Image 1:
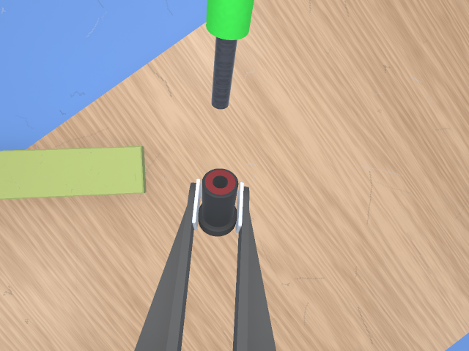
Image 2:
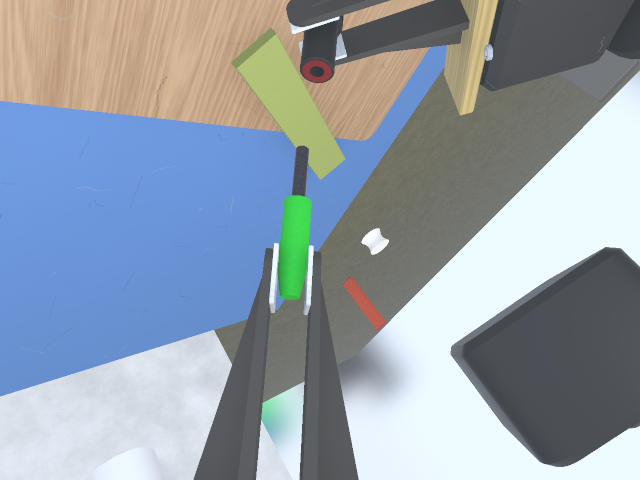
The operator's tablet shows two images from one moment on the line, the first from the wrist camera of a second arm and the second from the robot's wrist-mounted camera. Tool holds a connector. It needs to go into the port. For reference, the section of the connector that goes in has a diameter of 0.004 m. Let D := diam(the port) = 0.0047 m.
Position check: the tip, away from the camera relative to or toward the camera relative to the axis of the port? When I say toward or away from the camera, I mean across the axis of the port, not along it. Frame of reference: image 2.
away

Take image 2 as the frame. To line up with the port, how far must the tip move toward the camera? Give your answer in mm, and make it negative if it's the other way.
2

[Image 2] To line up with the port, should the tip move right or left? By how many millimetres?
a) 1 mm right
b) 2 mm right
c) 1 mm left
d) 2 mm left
b

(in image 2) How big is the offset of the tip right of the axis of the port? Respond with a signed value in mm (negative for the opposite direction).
-2

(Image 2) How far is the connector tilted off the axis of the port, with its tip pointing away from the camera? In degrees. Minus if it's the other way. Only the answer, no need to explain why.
3

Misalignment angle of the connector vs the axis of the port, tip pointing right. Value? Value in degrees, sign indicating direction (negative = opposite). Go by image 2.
-1
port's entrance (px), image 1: (220, 182)
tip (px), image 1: (219, 105)
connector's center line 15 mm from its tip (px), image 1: (226, 43)
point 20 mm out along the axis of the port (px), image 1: (223, 134)
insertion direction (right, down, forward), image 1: [-0.08, 0.59, 0.80]
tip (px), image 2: (302, 148)
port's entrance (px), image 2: (317, 71)
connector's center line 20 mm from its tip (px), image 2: (297, 208)
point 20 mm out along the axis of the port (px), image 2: (311, 124)
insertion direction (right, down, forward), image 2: [0.08, -0.94, 0.33]
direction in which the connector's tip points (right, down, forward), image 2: [0.06, -0.93, 0.37]
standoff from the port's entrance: 27 mm
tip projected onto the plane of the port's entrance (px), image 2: (310, 75)
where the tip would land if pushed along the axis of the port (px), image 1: (215, 174)

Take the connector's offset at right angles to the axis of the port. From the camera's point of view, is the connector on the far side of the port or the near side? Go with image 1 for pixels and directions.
The far side

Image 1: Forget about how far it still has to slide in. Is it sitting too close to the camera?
No
